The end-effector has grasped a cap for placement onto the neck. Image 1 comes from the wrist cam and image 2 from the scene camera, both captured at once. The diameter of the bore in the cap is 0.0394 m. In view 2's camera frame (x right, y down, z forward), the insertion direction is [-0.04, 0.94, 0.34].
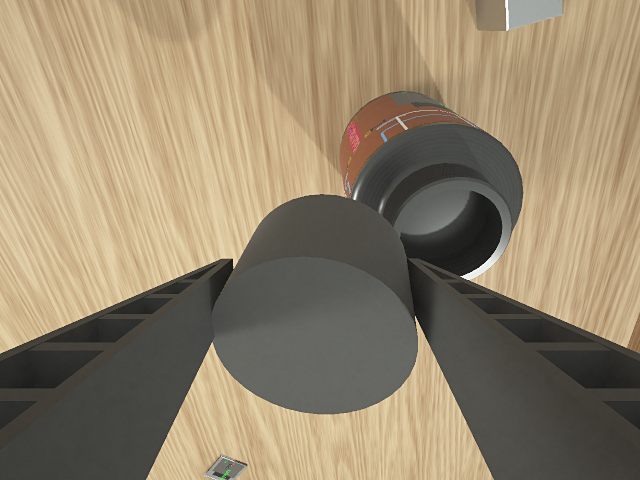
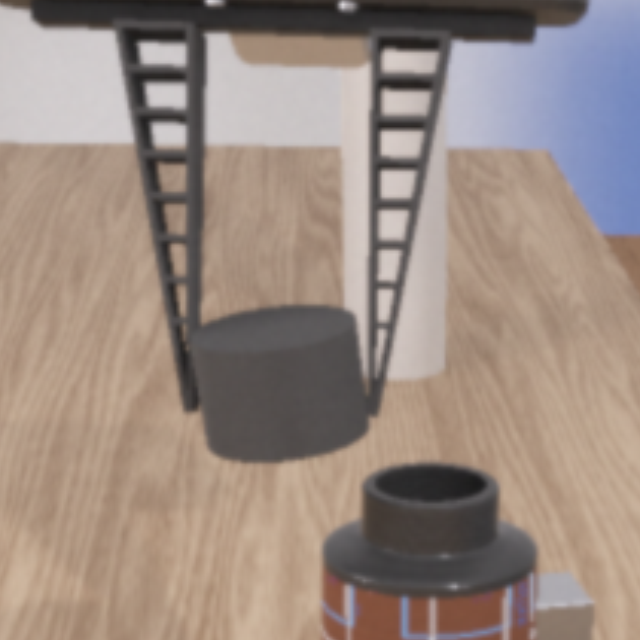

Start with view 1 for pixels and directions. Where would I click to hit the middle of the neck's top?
(450, 236)
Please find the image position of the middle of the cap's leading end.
(326, 267)
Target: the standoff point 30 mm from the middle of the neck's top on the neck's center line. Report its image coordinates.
(487, 295)
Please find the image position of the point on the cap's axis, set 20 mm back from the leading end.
(317, 313)
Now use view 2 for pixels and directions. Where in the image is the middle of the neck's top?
(430, 483)
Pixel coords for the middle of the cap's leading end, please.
(288, 435)
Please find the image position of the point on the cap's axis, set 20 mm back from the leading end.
(279, 365)
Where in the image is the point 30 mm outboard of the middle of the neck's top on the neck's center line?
(431, 378)
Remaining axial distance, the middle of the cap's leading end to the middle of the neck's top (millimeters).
14 mm
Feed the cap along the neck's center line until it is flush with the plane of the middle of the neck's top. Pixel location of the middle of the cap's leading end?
(289, 483)
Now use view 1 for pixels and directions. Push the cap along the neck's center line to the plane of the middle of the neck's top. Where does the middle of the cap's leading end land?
(325, 243)
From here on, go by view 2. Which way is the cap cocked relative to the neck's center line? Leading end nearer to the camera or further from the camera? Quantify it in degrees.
1° further
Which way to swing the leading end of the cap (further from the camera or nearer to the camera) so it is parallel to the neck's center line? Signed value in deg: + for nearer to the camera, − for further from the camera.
1
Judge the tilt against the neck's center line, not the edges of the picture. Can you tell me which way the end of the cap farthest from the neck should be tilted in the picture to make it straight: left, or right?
Right
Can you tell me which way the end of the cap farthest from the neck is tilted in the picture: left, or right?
Left
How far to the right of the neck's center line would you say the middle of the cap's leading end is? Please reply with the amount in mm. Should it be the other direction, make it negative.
-38
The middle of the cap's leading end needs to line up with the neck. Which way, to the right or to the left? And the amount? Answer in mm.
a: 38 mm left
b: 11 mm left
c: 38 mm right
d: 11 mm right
c
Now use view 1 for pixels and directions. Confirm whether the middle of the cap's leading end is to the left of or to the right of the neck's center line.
Left
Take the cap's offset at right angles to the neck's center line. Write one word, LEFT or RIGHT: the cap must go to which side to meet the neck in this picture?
RIGHT
